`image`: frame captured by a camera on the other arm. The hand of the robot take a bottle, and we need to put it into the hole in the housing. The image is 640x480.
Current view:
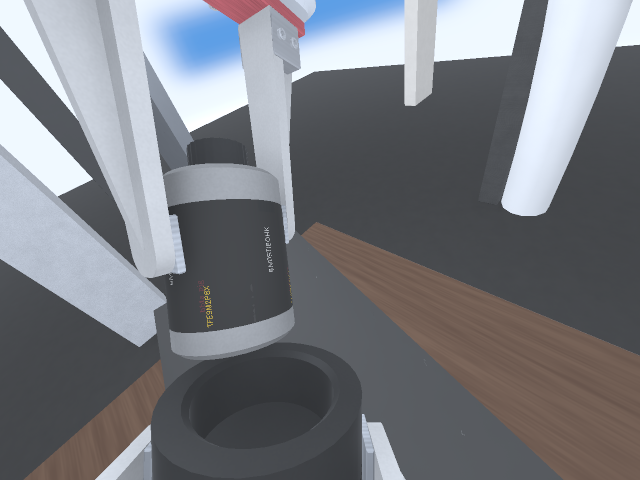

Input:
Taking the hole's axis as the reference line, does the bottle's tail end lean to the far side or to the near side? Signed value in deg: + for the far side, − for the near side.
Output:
+6

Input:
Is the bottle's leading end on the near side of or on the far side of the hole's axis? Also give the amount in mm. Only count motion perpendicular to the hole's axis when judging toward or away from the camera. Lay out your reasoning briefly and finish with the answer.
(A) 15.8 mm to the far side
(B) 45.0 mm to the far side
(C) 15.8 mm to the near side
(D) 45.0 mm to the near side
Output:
Leading end at (238, 336), hole at (265, 385)
Gap along the axis ≈ 10.5 mm
Pushed straight in, it lands at (238, 364)
Its miss has a component of 24.8 px to the far side
Scale that way ≈ 1.57 px/mm
Offset = 24.8 / 1.57 = 15.8 mm
Answer: A
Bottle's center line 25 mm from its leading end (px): (230, 269)
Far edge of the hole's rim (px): (261, 353)
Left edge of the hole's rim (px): (190, 397)
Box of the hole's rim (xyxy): [188, 352, 333, 441]
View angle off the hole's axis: 58°
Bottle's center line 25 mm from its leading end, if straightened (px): (236, 269)
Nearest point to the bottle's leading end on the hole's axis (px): (264, 353)
